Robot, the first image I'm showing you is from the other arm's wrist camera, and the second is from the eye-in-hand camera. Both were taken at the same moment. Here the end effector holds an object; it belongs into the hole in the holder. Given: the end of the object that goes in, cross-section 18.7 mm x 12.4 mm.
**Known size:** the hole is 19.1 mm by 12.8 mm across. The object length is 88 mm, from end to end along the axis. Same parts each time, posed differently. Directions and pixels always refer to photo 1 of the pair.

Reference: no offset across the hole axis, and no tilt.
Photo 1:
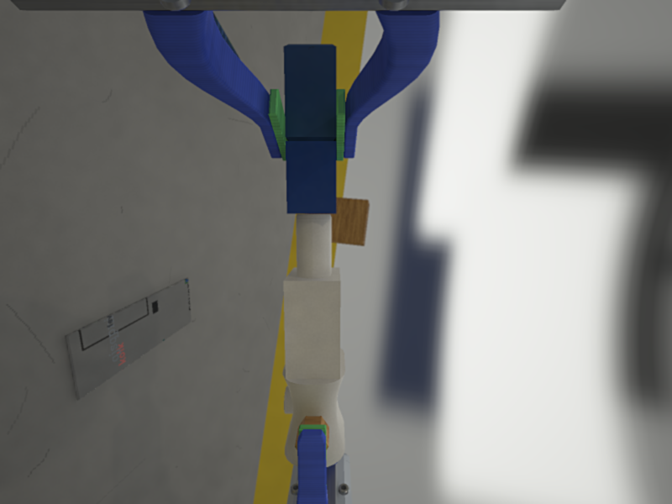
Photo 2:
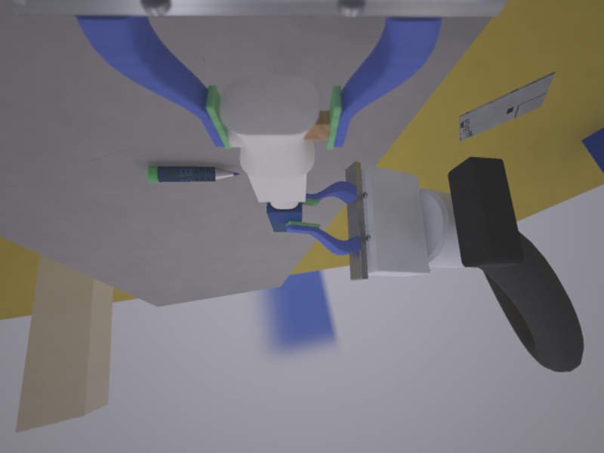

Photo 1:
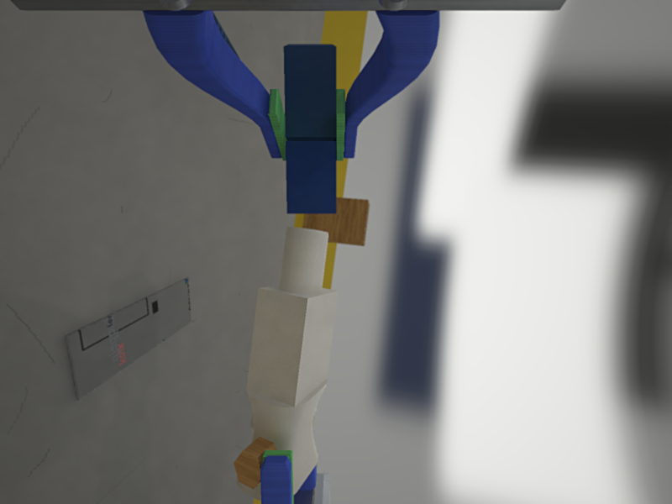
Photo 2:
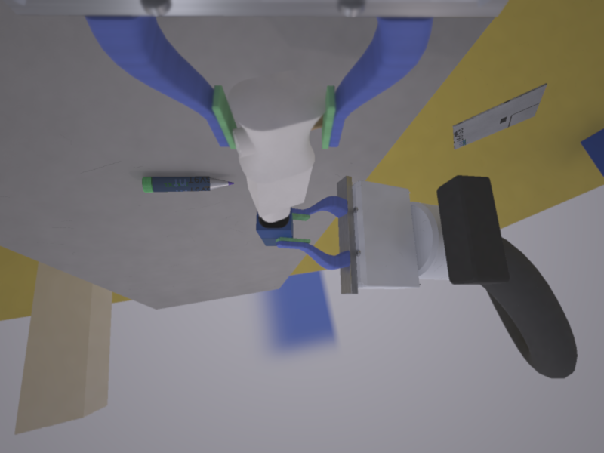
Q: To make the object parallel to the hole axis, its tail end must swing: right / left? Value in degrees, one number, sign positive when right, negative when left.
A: 7

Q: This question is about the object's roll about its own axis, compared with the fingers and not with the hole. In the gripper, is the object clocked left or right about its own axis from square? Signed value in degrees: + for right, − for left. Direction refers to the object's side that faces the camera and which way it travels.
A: -23

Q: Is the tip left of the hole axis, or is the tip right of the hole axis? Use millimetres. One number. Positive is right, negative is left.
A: -2.1

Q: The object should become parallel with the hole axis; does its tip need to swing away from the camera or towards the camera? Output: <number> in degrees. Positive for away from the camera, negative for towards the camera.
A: -5

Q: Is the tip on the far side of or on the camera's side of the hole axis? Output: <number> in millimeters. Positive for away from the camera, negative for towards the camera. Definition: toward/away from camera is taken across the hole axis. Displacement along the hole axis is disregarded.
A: -1.2

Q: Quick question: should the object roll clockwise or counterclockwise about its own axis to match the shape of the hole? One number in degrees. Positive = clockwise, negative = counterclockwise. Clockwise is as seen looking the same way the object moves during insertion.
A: 23

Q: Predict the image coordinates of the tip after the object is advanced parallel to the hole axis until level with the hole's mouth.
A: (308,213)

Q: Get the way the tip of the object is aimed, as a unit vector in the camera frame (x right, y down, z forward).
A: [0.12, -0.99, -0.02]

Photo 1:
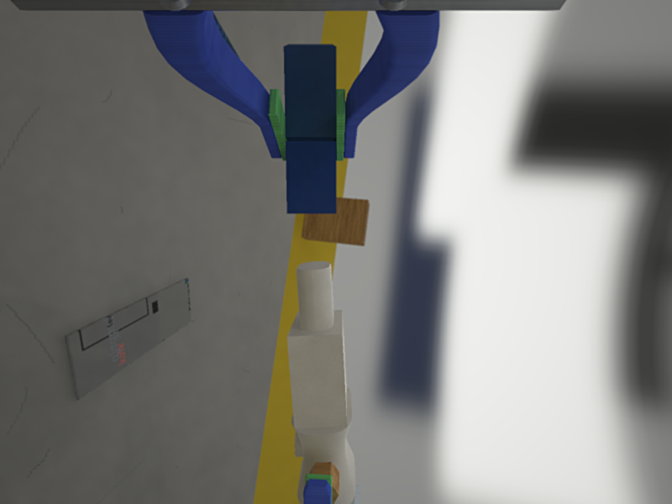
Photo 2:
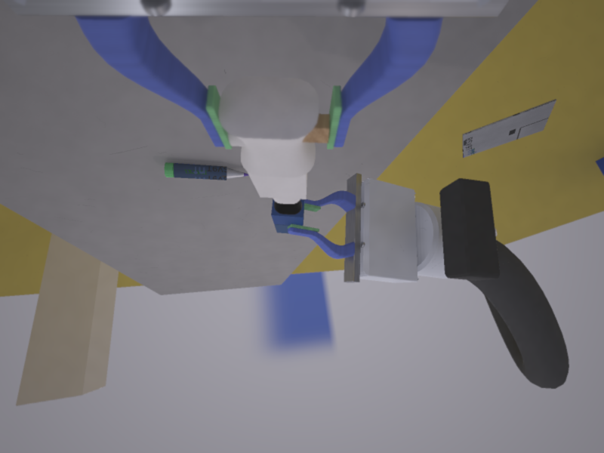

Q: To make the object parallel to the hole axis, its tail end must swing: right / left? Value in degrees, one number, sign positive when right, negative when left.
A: -3

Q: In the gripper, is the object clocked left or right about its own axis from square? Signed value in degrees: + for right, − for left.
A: 3

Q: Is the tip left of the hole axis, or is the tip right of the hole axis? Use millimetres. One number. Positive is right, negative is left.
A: -0.2

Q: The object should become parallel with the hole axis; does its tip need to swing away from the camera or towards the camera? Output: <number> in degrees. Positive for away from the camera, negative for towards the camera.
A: 1

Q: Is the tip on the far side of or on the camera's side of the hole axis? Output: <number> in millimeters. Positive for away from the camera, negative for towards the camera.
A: 0.0

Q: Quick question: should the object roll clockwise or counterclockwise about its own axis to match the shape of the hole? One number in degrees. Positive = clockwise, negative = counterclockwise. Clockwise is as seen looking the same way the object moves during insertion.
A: 1

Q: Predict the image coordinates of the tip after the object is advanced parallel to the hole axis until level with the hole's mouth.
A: (313,213)

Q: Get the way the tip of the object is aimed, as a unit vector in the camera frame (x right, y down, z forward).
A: [-0.05, -0.99, -0.14]

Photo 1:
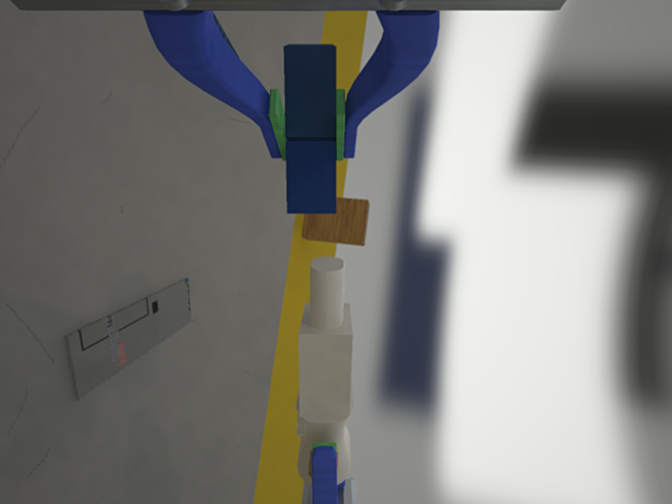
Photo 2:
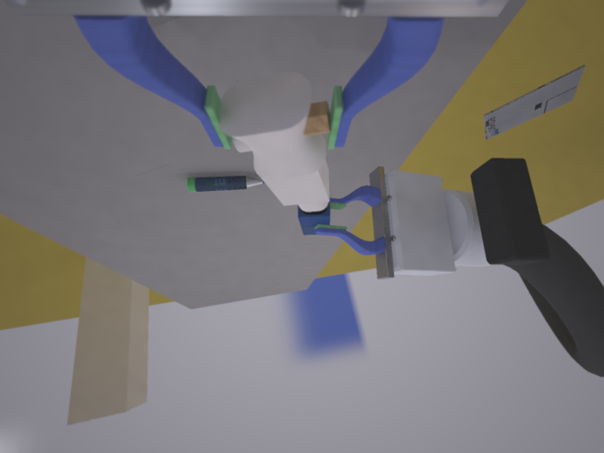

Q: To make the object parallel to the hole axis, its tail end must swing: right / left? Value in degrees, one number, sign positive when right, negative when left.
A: 1

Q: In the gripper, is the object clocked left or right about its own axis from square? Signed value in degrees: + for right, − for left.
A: 0

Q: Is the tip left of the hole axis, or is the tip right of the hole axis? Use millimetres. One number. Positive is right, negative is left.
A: 4.8

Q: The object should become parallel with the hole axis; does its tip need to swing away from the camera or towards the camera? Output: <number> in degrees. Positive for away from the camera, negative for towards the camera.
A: 9

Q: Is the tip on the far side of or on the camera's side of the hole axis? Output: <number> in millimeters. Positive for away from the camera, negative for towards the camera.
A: -1.0

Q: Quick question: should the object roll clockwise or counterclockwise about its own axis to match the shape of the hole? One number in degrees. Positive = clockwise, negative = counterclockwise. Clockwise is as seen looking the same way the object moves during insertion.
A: 0

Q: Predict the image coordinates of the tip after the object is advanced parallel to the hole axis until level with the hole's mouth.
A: (327,213)

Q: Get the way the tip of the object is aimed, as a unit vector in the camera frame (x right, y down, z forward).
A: [0.02, -0.96, -0.27]

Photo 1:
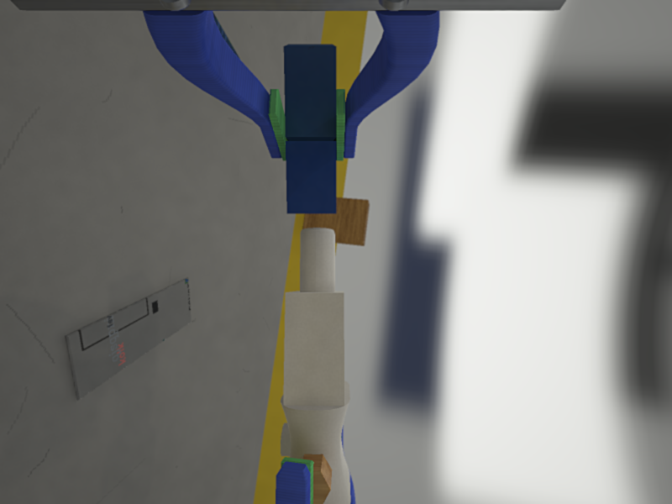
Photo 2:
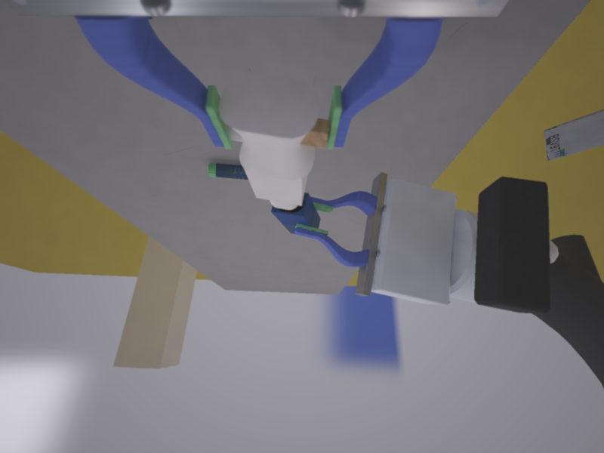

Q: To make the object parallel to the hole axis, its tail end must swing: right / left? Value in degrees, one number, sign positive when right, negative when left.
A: 1

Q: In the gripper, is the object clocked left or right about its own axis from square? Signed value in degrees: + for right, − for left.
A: 11

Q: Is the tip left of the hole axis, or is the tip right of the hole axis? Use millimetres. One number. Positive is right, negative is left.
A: 1.5

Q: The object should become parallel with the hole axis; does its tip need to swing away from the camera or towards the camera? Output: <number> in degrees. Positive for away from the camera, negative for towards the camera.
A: -13

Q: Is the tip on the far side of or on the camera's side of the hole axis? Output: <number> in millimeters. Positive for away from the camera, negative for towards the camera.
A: 1.1

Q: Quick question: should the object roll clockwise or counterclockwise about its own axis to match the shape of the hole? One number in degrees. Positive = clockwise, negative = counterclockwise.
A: 1

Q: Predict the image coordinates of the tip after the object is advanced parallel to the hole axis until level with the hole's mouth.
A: (318,213)

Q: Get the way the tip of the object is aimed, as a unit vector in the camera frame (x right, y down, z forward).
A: [0.00, -0.99, 0.11]

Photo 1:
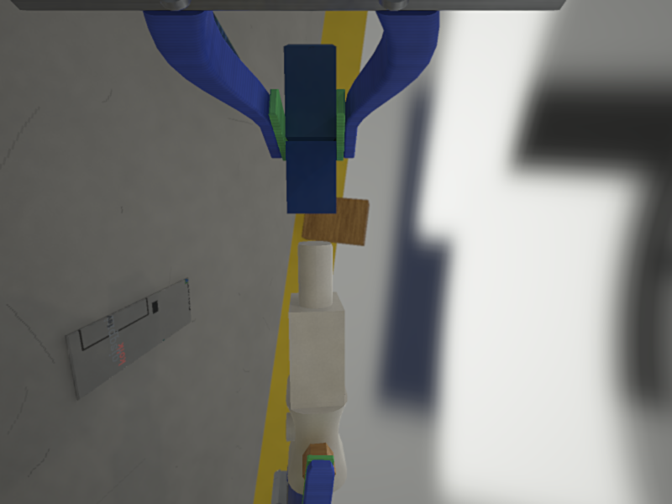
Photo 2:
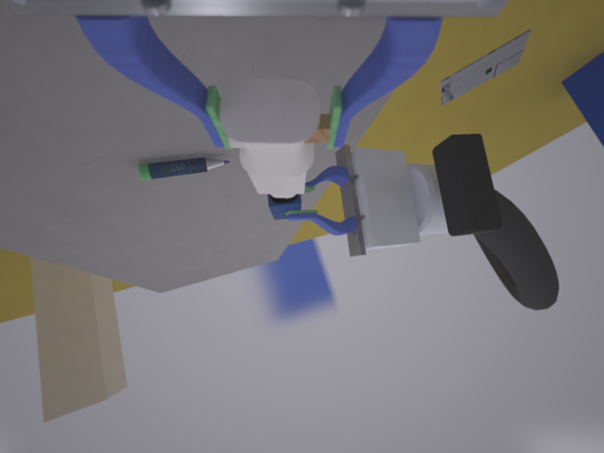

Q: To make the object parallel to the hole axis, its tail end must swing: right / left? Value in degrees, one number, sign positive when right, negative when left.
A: 0

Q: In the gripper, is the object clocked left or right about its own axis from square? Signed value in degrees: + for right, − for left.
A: 0

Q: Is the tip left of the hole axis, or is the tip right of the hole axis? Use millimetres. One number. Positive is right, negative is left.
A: 0.2

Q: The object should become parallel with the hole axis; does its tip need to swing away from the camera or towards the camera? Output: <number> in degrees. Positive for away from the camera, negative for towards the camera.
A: 0

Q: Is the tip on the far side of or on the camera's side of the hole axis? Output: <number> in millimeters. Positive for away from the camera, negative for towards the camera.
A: -0.1

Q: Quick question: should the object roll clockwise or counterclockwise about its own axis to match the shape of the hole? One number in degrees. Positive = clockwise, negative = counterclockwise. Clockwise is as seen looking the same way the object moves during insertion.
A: -7

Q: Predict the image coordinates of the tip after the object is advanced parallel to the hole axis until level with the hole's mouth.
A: (314,213)

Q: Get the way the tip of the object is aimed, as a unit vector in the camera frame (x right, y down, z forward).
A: [0.00, -0.99, -0.12]
